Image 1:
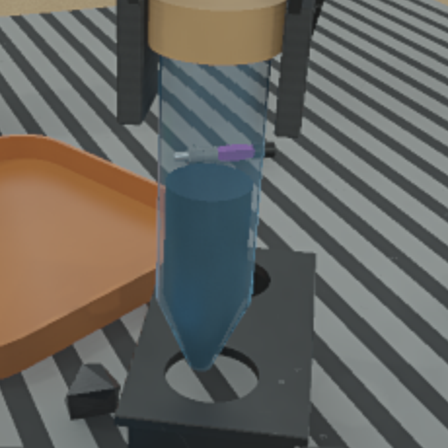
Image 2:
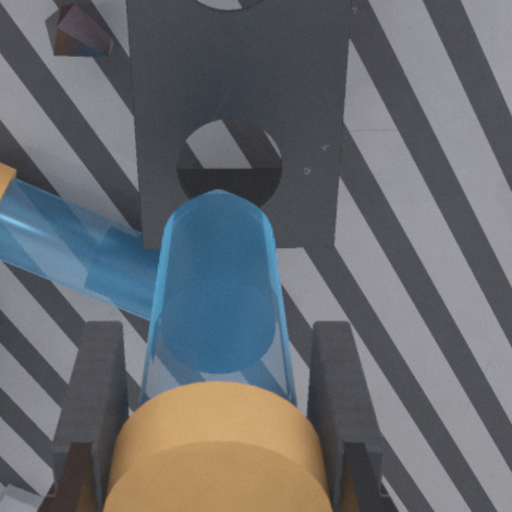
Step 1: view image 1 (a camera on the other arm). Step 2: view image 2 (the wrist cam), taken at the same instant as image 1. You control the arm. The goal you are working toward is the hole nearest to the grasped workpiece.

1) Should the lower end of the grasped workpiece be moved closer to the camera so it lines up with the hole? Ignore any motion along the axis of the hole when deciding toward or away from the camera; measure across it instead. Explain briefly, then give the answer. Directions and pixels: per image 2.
Image 2: tip at (218, 200), hole at (229, 169)
Image 1: tip at (200, 364), hole at (211, 372)
Let g be the gap along the axis, d the offset away from image 2's camera, and s the offset to the right in image 2
s ≈ -3.2 mm
In image 2 it looks 8.3 mm out along the axis: 0.4 g + 0.92 d + 0.02 s = 8.3
In image 1 it looks 2.1 mm out along the axis: 0.8 g - 0.6 d - 0.04 s = 2.1
Solving: g = 7.0 mm, d = 6.0 mm
Final answer: Yes
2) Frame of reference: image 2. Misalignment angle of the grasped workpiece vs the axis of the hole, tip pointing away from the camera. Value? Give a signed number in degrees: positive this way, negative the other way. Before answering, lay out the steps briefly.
If it were straight, the grasped workpiece would be seen about 26° from end-on
It's seen about 25° from end-on
Its tail end leans 26 - 25 = 1° closer to the camera, so its tip points farther from the camera
Final answer: 1
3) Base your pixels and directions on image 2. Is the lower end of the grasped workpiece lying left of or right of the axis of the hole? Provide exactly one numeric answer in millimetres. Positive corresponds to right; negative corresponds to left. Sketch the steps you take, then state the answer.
Tip at (218, 200), hole at (229, 169)
Gap along the axis ≈ 7.1 mm
Pushed straight in, it lands at (218, 189)
Its miss has a component of 11.6 px left
Scale that way ≈ 3.65 px/mm
Offset = 11.6 / 3.65 = 3.2 mm
Final answer: -3.2
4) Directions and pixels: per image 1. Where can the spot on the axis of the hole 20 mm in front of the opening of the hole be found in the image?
(215, 317)
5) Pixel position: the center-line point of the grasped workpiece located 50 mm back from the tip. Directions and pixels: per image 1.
(207, 211)
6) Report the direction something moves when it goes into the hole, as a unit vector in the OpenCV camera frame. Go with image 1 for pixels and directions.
[-0.02, 0.82, 0.57]
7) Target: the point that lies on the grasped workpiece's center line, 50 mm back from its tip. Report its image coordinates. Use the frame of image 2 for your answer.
(218, 304)
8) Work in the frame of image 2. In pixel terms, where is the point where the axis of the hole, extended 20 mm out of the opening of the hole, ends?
(230, 201)
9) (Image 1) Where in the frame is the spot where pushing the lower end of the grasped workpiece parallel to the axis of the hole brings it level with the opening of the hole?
(199, 383)
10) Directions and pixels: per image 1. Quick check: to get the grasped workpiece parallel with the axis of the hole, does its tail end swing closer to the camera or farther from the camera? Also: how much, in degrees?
Closer, 1°
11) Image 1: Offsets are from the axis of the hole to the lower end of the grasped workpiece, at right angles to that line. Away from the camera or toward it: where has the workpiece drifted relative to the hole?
Toward it
